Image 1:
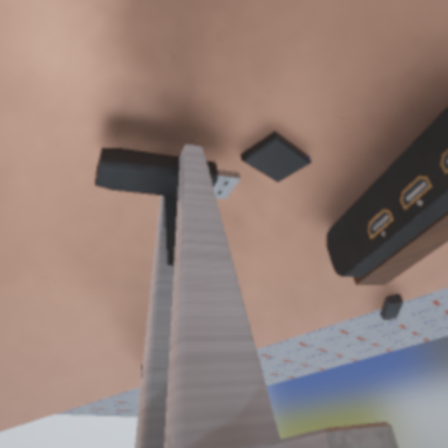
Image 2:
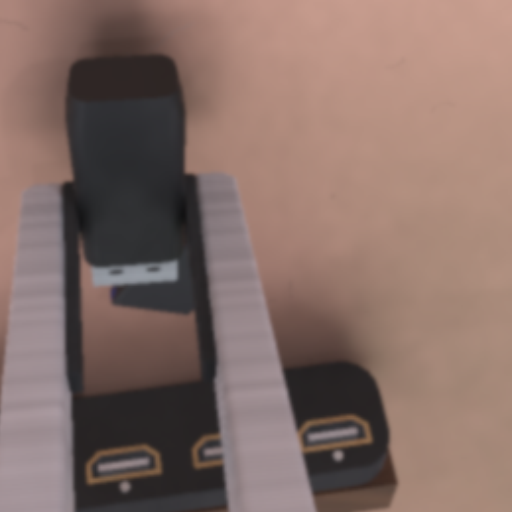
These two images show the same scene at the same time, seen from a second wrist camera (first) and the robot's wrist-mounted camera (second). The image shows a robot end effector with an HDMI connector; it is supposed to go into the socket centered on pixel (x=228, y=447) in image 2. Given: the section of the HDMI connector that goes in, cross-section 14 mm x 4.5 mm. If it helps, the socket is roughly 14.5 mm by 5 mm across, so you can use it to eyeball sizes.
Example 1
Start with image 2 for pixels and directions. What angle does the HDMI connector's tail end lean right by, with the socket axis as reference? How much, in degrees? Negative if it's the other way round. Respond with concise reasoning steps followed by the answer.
Tip at (134, 272)
30 mm back along its center line: (128, 165)
If it were straight, that would be at (114, 167)
The difference has a component of 14.1 px right
At about 6.9 px/mm, that's 14.1 / 6.9 = 2.0 mm
Its tail end leans asin(2.0 / 30) = 4° that way, so its tip points left
So: 4
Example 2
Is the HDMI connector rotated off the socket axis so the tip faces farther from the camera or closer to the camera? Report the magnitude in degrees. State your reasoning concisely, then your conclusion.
Tip at (134, 272)
30 mm back along its center line: (128, 165)
If it were straight, that would be at (114, 167)
The difference has a component of 0.8 px farther from the camera
At about 5.49 px/mm, that's 0.8 / 5.49 = 0.1 mm
Its tail end leans asin(0.1 / 30) = 0° that way
So: 0°
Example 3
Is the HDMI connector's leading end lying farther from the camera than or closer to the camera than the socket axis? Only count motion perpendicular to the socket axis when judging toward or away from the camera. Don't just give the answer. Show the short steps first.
Image 2: tip at (134, 272), socket at (228, 447)
Image 1: tip at (232, 184), socket at (414, 191)
Let g be the gap along the axis, d the offset away from image 2's camera, and s the offset to the right in image 2
s ≈ -13.9 mm
In image 2 it looks 29.4 mm out along the axis: 0.35 g + 0.93 d + 0.08 s = 29.4
In image 1 it looks 61.1 mm out along the axis: 0.73 g + 0.42 d - 0.54 s = 61.1
Solving: g = 69.6 mm, d = 6.6 mm
So: farther
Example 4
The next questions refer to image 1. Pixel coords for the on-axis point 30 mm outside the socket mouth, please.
(348, 185)
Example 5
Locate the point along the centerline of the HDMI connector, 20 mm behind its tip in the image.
(181, 177)
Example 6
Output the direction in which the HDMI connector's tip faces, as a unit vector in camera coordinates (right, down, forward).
[0.93, 0.14, 0.35]
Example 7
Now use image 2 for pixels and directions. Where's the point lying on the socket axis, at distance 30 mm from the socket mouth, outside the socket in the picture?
(226, 393)
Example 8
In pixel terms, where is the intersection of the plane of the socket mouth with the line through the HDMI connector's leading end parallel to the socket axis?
(164, 427)
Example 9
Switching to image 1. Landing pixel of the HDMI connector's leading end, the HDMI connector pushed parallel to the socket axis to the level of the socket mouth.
(386, 196)
